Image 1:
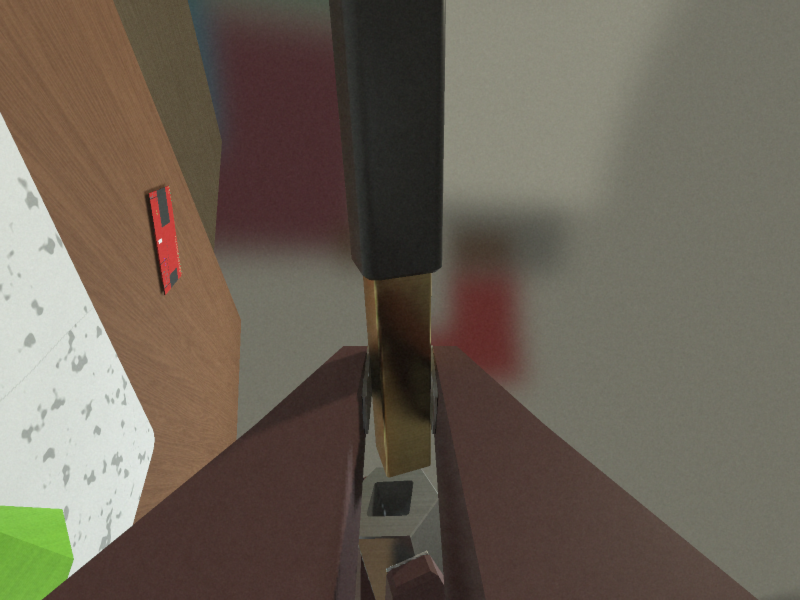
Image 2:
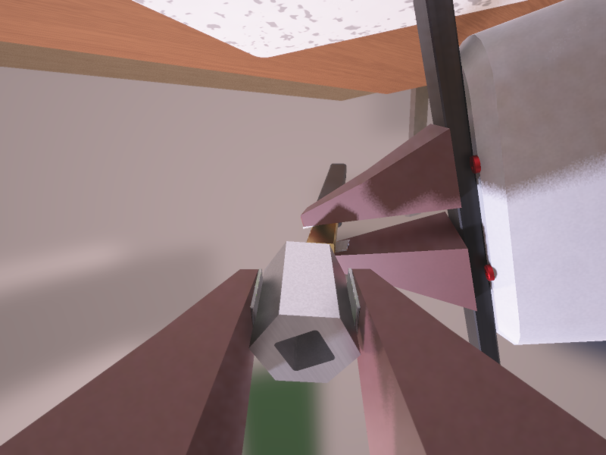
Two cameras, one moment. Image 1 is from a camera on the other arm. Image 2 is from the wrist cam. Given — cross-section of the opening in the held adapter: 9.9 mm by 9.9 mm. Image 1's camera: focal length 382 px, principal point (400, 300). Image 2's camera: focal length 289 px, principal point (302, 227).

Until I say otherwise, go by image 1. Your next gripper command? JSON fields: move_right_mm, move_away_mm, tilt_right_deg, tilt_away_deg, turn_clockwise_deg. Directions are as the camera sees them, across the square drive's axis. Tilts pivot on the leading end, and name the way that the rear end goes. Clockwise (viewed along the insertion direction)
{"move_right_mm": 3.1, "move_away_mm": -2.0, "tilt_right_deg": -9, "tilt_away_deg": 7, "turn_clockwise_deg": 25}
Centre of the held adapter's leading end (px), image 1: (390, 497)
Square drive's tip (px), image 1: (402, 454)
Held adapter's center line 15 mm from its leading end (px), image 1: (403, 544)
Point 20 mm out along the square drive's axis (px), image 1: (405, 518)
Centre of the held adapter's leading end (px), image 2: (304, 271)
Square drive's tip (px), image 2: (319, 255)
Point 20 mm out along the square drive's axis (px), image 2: (312, 288)
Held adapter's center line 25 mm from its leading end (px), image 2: (305, 344)
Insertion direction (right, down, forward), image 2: [0.15, -0.37, 0.92]
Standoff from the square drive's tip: 15.5 mm
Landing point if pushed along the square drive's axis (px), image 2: (311, 248)
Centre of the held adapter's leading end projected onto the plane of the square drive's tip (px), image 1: (387, 447)
